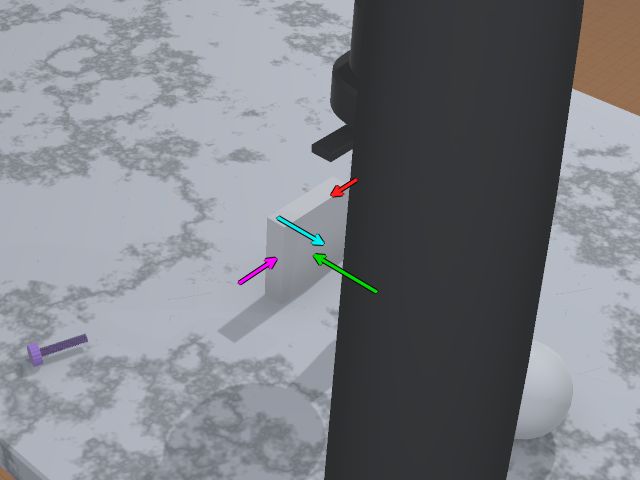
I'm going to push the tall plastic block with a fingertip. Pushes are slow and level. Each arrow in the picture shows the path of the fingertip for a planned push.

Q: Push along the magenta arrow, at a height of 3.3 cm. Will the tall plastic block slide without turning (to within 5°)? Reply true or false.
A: true
